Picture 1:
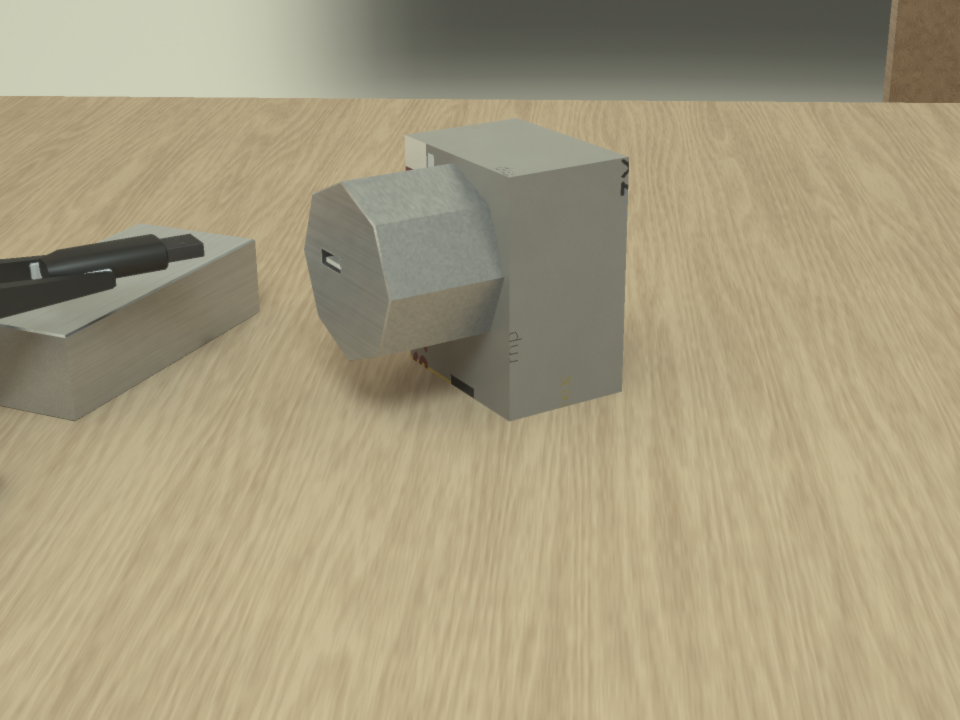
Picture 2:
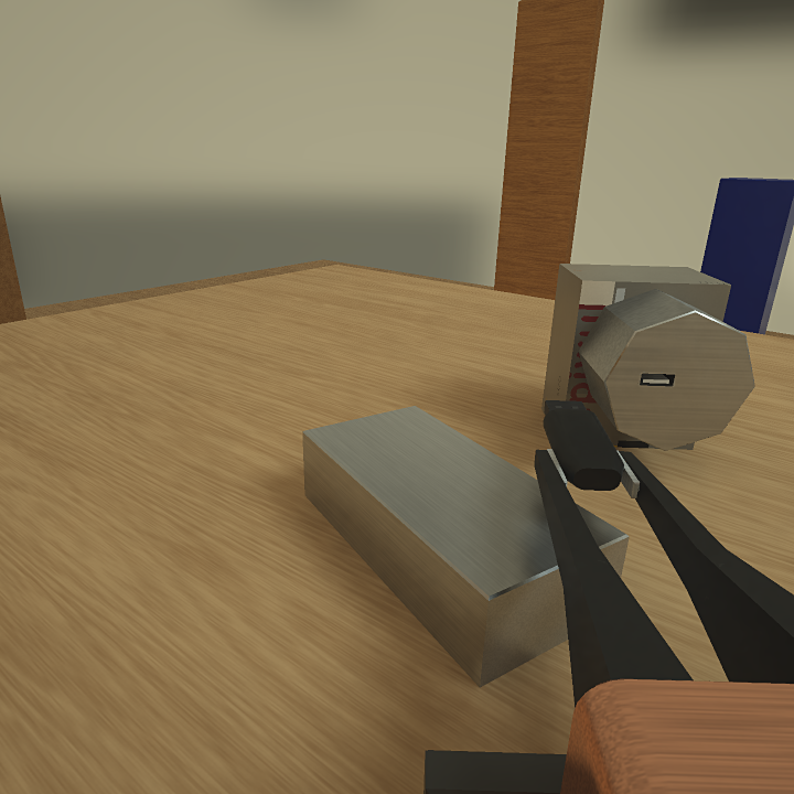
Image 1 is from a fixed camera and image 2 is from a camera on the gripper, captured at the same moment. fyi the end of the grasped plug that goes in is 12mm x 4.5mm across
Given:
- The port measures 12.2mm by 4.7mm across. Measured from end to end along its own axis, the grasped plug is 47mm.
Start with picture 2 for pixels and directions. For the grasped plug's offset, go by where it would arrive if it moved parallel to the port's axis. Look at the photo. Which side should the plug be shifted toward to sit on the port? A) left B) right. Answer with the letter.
B
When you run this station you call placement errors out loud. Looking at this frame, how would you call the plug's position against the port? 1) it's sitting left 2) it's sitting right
1
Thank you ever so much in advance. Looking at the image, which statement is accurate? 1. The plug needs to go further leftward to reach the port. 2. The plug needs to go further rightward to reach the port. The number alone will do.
2
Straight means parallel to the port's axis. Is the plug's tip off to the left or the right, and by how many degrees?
The right, 2°
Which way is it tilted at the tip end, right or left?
right
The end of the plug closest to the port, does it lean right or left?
It leans right.
